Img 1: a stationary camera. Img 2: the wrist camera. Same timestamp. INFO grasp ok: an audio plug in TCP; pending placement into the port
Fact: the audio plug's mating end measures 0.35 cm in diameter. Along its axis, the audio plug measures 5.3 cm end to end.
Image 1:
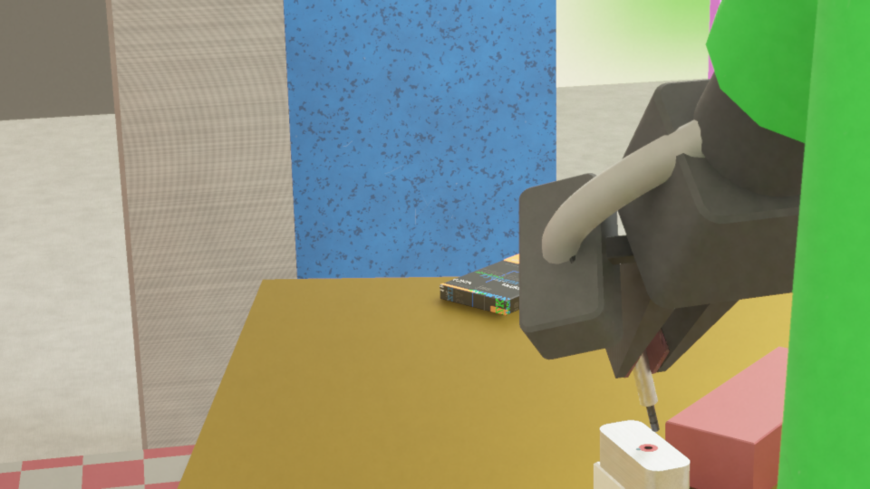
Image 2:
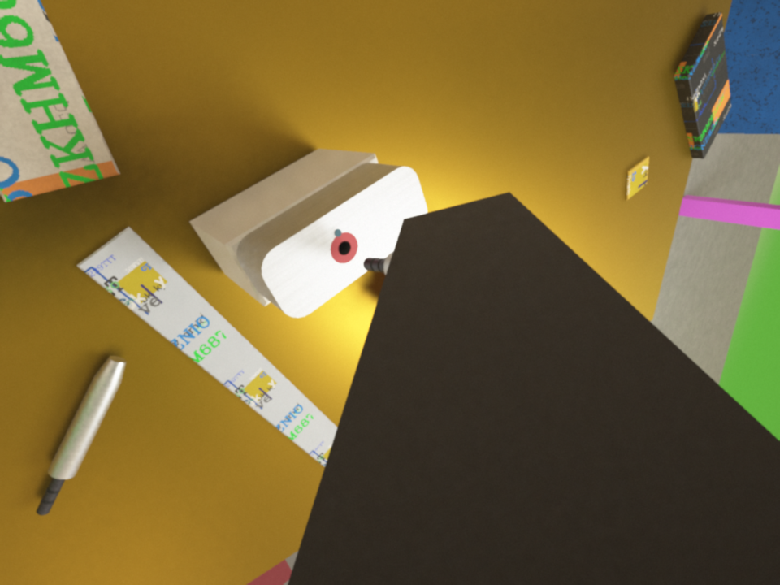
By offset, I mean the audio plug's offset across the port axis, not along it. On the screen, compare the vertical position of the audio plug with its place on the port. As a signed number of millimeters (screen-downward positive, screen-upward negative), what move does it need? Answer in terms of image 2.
-1.4 mm
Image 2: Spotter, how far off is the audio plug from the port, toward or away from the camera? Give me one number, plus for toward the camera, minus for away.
-4.1 mm
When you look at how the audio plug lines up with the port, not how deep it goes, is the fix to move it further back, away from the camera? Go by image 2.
No
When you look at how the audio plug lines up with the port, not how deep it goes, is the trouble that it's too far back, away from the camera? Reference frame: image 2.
Yes
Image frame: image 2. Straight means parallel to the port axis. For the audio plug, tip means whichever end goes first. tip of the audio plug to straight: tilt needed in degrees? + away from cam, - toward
-11°
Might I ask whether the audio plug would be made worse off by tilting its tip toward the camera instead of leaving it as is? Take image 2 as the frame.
No
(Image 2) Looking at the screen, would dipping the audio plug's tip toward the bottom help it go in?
No
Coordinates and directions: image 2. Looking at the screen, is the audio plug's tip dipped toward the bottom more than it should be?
Yes
